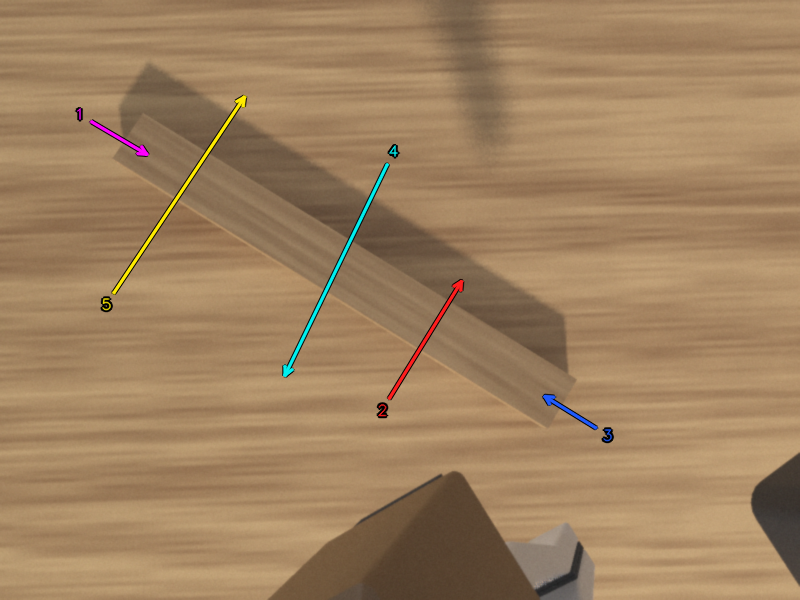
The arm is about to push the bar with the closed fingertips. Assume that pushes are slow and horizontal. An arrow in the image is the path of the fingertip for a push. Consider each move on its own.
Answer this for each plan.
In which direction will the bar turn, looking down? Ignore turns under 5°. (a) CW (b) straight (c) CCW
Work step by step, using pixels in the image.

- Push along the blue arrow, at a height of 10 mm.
Center of mass: (342, 270)
Path: (595, 427) to (544, 396)
Looking along the push, its line passes 1 mm left of the center of mass.
That leaves almost no lever to turn it.
Answer: b

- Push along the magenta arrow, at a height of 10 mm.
Center of mass: (342, 270)
Path: (91, 121) to (146, 154)
The line of the push goes through the center of mass.
That leaves almost no lever to turn it.
Answer: b
